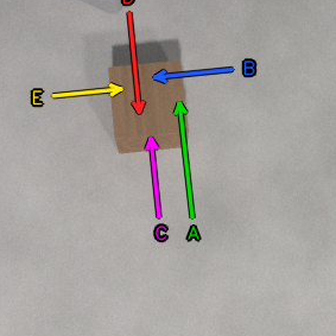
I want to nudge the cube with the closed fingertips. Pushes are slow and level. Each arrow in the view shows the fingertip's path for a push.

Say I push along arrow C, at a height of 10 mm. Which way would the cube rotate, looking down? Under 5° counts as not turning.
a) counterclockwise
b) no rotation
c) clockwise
b
